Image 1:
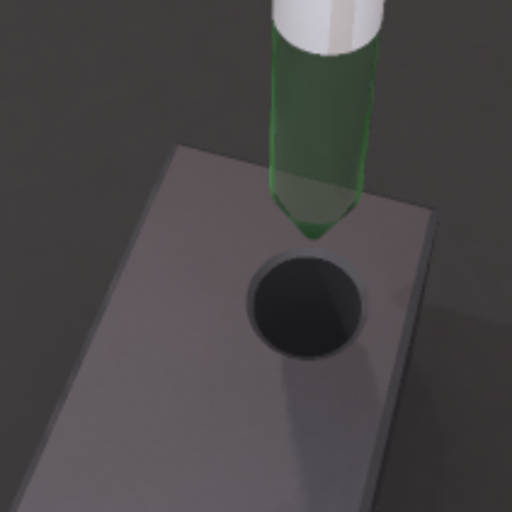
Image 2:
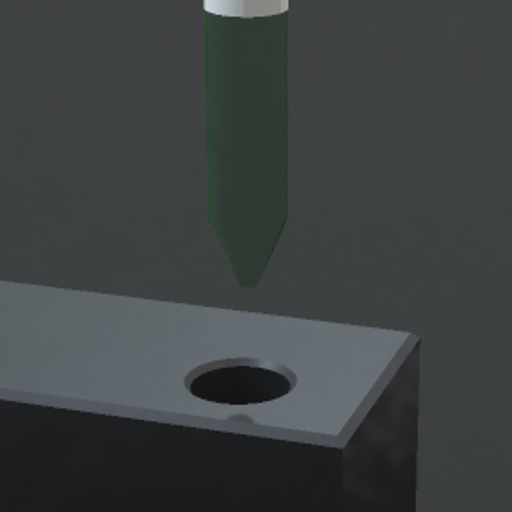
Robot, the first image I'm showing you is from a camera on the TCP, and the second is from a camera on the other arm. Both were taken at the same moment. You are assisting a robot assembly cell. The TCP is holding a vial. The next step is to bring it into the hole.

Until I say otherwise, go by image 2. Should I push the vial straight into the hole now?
Not yet. Move the vial 1.1 mm left. Then guide it straight in.
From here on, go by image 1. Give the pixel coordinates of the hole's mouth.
[307, 301]
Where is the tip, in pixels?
[313, 230]
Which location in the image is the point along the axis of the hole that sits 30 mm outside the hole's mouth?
[318, 154]
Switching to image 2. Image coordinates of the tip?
[247, 284]
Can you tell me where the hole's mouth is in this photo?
[240, 380]
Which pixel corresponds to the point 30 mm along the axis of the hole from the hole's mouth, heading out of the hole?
[238, 166]
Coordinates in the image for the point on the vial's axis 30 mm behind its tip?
[246, 61]
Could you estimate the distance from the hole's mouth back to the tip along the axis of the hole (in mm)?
13.9 mm
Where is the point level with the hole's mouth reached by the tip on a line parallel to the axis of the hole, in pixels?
[248, 381]
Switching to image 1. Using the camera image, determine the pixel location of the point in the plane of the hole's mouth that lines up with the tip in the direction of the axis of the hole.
[308, 293]
